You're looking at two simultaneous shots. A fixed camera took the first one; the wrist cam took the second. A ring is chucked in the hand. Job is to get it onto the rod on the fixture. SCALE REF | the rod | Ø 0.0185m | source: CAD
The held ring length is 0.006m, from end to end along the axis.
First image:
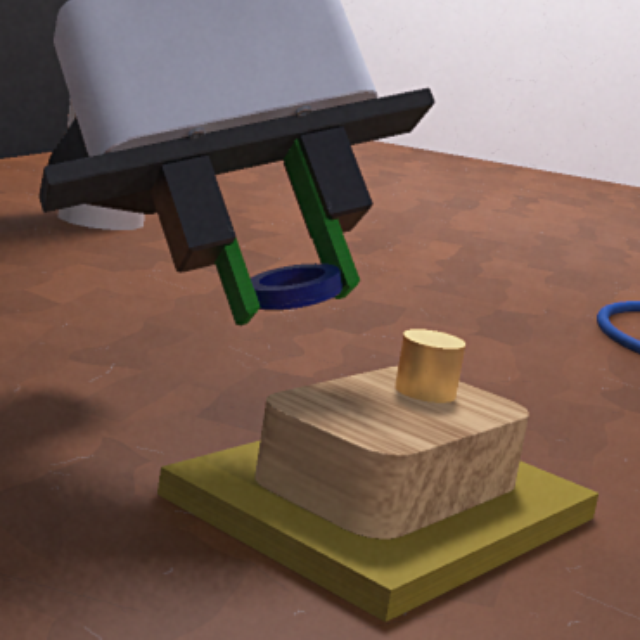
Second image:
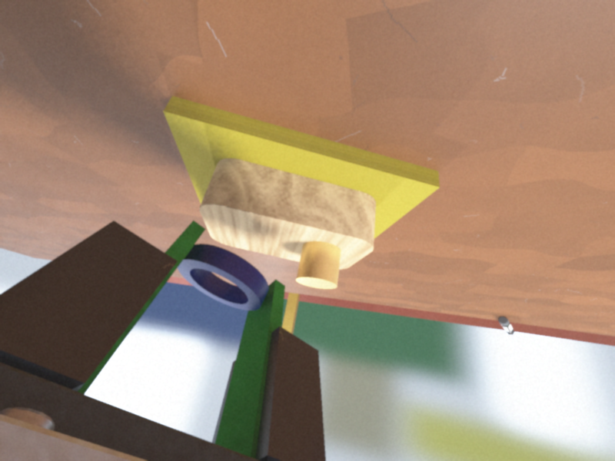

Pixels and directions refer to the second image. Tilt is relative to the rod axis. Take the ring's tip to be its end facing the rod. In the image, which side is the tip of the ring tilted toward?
Right

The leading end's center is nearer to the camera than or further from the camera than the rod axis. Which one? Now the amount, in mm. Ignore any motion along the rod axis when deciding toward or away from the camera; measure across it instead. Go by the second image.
Nearer, 29.6 mm

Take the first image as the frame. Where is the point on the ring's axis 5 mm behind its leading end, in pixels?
[292, 279]

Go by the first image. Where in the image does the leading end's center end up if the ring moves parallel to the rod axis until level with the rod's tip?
[290, 324]

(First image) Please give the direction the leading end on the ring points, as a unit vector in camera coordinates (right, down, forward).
[0.16, 0.97, 0.20]

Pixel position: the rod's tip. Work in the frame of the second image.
[316, 283]

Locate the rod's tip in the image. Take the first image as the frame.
[434, 338]

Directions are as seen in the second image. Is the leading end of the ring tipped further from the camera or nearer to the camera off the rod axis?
Further

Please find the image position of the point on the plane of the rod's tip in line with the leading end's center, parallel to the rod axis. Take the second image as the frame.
[236, 246]

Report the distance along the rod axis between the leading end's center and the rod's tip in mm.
8.6 mm

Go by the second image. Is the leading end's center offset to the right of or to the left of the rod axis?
Left

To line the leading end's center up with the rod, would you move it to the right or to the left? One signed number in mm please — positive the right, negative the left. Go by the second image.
32.5

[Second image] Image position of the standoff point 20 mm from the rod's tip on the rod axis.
[309, 331]

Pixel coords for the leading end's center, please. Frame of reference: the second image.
[229, 271]

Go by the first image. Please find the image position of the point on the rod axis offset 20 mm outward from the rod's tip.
[446, 274]

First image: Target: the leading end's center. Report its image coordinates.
[295, 296]
